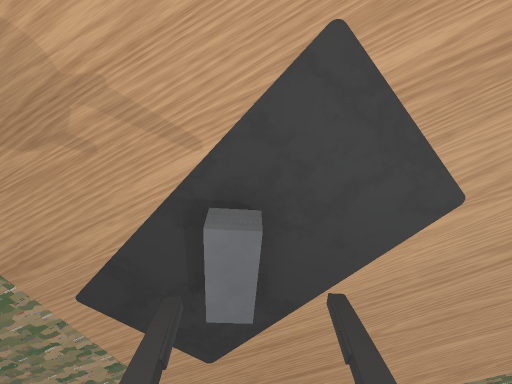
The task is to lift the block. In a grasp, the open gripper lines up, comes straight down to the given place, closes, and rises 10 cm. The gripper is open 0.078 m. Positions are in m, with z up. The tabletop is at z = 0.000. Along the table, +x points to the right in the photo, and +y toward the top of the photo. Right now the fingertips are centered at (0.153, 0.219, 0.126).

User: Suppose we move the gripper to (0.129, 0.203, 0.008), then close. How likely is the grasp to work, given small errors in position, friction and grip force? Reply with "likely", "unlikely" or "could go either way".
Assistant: unlikely

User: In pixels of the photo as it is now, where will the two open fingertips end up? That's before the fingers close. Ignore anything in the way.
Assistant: (190, 210) and (268, 208)

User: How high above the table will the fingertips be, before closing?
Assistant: 0.008 m

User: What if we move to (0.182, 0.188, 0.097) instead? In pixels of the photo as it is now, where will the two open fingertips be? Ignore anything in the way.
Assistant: (240, 294) and (350, 292)

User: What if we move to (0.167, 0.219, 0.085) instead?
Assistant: (218, 249) and (331, 247)

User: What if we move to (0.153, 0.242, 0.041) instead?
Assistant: (204, 190) and (301, 188)

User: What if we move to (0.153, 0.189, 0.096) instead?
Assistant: (199, 293) and (309, 290)

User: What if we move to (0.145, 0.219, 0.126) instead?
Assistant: (167, 301) and (312, 298)

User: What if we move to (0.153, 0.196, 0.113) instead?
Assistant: (192, 308) and (316, 305)

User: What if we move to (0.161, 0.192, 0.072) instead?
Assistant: (215, 264) and (314, 262)

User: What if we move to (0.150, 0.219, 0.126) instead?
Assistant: (177, 301) and (321, 298)
